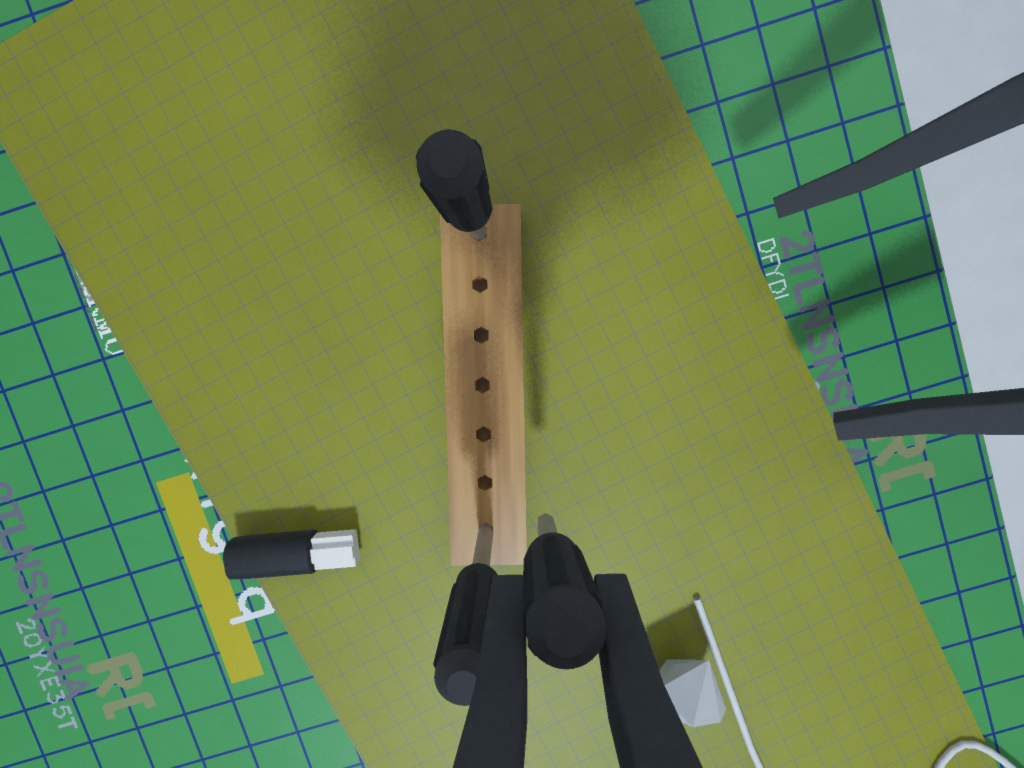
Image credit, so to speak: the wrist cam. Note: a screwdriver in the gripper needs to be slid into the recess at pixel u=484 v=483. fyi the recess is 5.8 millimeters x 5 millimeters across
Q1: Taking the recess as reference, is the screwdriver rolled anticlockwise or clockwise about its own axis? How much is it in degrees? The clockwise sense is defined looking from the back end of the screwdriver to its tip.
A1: 0 degrees

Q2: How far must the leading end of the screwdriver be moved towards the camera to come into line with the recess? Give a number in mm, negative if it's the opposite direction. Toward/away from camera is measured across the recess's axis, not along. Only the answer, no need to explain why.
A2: 6

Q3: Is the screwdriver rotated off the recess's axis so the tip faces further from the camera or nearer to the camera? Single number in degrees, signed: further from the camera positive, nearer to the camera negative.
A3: 9

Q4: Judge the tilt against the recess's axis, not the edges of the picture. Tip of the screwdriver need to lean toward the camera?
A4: Yes

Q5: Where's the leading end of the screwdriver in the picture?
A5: (545, 521)

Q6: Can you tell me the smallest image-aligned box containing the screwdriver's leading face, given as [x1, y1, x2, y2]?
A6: [538, 513, 553, 529]

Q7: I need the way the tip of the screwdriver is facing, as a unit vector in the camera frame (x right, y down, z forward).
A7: [0.02, 0.05, 1.00]

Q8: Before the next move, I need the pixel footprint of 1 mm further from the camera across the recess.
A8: 2.8

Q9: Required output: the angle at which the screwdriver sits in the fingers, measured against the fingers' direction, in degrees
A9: 30

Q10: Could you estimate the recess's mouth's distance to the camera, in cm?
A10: 21.6 cm

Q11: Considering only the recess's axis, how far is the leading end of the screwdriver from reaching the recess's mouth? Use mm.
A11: 23 mm

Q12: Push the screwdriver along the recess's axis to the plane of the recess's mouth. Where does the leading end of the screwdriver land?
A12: (542, 499)

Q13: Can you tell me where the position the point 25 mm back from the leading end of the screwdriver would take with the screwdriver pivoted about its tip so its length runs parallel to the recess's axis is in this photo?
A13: (549, 551)
